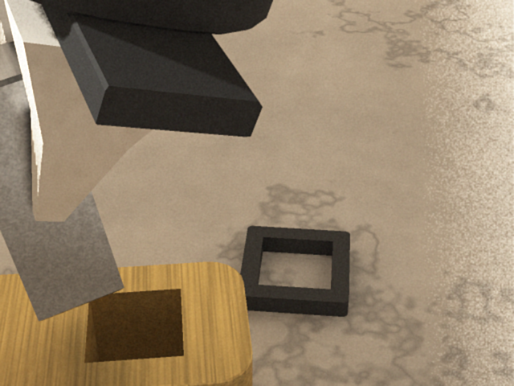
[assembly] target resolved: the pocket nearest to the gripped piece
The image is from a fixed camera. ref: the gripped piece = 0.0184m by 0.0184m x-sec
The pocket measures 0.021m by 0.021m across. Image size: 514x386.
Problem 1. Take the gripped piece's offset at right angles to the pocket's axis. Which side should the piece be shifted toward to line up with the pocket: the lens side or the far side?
the lens side

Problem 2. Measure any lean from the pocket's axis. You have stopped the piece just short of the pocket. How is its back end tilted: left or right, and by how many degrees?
Left, 9.5°

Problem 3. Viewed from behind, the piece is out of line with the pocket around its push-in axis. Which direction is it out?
Counterclockwise

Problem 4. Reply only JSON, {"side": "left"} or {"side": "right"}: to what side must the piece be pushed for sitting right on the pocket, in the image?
{"side": "right"}

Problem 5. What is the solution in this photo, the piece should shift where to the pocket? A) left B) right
B

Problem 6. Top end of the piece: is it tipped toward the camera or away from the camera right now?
away

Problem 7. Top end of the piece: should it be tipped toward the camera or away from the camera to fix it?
toward

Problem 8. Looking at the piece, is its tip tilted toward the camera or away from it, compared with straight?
toward
